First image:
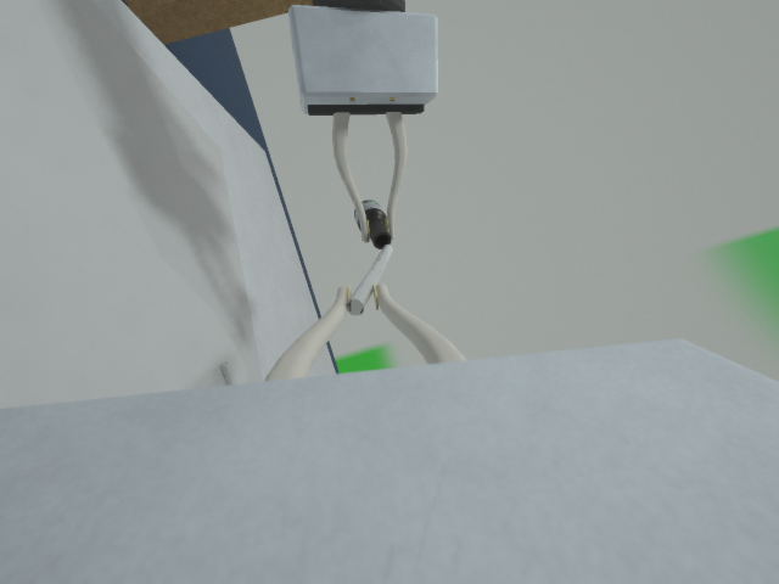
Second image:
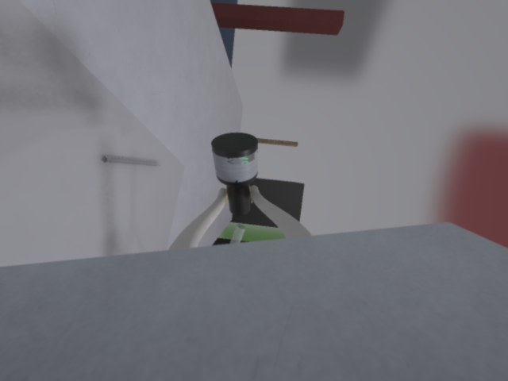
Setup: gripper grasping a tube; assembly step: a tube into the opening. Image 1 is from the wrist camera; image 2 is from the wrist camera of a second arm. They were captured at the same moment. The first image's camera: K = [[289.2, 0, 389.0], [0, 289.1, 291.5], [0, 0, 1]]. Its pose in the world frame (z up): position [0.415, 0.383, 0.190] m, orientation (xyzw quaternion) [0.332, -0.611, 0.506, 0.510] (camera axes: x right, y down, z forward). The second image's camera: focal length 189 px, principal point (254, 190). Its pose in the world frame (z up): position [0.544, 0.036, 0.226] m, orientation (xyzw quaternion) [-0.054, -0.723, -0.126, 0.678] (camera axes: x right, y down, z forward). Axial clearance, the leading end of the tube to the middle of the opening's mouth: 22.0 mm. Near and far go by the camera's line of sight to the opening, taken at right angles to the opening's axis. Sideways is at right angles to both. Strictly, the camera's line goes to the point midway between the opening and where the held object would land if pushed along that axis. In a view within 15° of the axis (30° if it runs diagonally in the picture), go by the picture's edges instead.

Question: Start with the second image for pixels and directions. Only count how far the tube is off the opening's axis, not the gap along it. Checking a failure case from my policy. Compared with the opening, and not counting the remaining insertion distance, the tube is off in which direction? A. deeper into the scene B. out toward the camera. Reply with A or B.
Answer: B

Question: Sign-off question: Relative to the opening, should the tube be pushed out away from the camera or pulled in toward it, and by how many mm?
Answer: Out away from the camera, 3.0 mm

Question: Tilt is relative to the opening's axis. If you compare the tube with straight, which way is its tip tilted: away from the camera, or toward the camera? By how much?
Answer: Away from the camera, 19 degrees

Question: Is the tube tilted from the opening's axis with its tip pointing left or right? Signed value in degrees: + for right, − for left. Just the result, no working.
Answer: 22

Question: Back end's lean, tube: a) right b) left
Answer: b
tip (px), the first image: (388, 249)
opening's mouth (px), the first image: (382, 240)
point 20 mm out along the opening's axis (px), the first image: (387, 251)
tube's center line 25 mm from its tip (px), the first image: (384, 255)
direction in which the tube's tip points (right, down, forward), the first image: [0.12, -0.35, 0.93]
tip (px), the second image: (241, 226)
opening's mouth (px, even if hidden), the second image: (239, 208)
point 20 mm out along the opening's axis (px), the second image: (241, 222)
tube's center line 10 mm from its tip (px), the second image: (238, 234)
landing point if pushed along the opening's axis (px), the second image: (239, 210)
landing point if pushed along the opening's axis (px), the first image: (382, 238)
